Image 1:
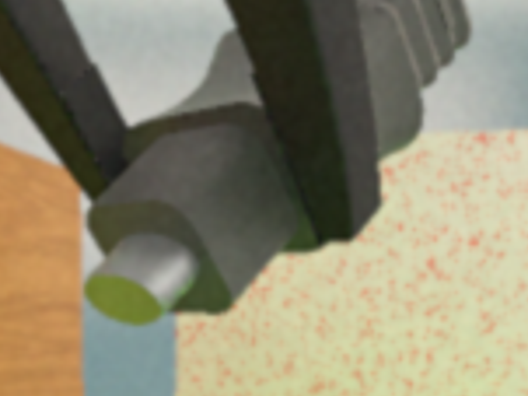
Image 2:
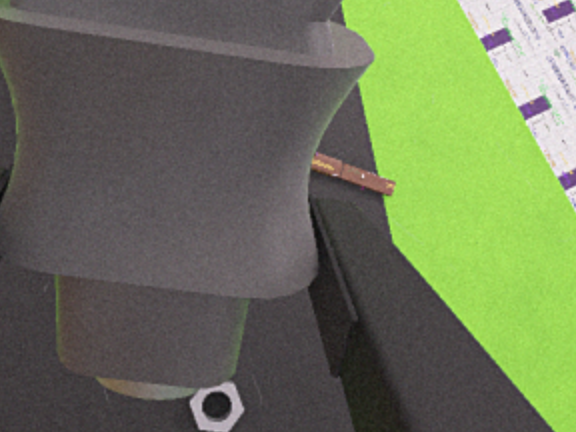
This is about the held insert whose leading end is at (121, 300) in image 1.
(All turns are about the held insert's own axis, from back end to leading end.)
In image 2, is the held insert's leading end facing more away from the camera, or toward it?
Away

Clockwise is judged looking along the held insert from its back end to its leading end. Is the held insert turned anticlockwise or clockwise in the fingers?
Clockwise

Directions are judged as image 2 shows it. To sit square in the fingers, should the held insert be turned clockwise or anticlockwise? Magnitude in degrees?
Anticlockwise, 4.9°
